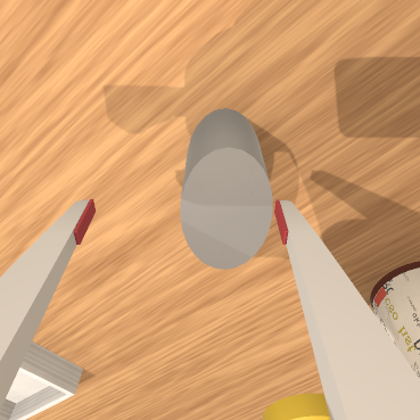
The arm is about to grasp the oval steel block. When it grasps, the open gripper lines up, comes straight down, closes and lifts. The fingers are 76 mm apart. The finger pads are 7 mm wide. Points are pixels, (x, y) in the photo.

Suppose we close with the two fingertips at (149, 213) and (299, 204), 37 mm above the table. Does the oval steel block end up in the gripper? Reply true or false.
true
